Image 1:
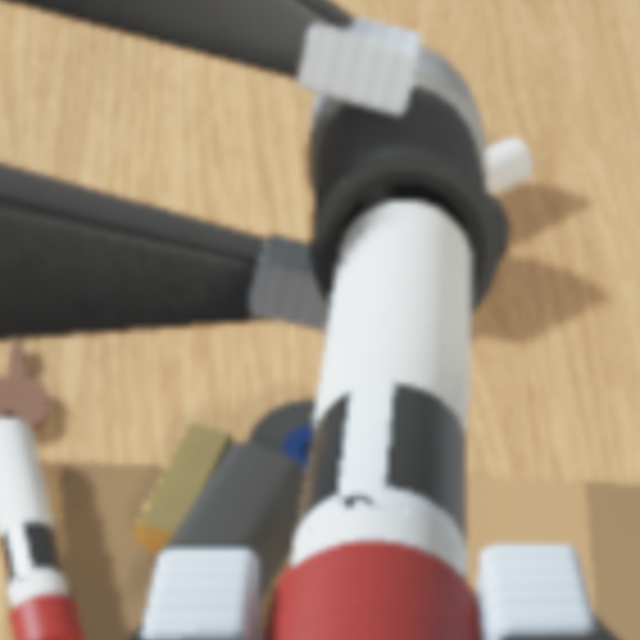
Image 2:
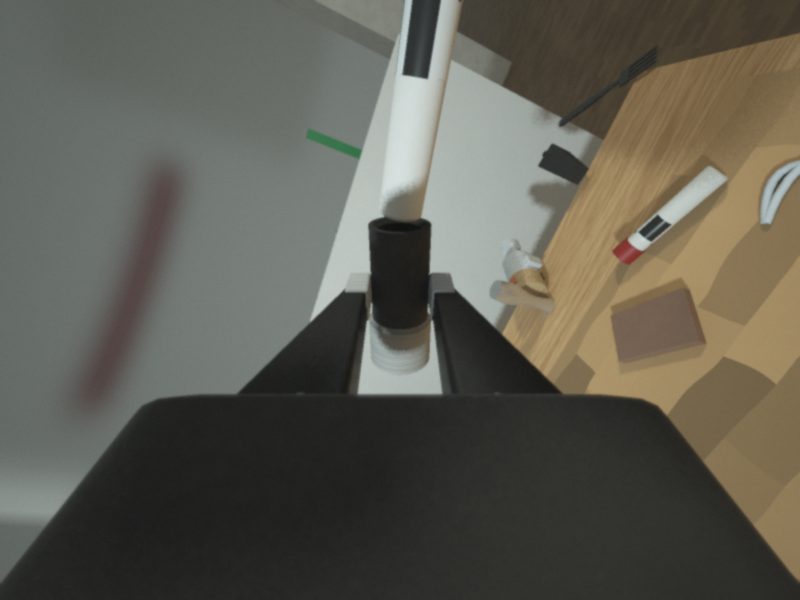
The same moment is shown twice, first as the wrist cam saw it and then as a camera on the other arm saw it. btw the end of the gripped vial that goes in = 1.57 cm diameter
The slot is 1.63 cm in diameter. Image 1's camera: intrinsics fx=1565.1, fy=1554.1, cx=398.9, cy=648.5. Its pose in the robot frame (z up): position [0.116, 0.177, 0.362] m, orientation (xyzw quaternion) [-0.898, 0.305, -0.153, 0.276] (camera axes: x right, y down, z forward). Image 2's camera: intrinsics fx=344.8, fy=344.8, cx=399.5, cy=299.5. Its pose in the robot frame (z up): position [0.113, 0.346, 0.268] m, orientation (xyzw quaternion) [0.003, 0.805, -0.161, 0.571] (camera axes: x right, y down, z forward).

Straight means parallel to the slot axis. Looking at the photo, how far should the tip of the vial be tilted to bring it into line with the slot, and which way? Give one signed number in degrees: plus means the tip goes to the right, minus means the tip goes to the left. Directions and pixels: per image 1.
-4°
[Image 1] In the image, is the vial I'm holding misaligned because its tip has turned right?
Yes
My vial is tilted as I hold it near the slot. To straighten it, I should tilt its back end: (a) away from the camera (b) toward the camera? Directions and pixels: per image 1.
b
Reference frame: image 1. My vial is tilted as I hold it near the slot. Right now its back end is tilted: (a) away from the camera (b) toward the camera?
a
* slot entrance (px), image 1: (404, 251)
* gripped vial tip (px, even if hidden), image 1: (405, 260)
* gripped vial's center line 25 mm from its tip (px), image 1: (397, 364)
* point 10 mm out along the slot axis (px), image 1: (407, 278)
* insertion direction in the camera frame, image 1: [-0.02, -0.53, 0.85]
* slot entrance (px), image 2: (399, 223)
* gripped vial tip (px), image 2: (399, 215)
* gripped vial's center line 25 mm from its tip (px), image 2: (411, 140)
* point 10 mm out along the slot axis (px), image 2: (399, 196)
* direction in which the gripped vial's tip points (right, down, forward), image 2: [-0.15, 0.86, 0.49]
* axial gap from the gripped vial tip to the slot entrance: 3.2 mm
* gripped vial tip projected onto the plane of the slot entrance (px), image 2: (399, 223)
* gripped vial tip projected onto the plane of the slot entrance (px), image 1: (404, 251)
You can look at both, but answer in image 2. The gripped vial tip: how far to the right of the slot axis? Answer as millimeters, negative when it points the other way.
0.0
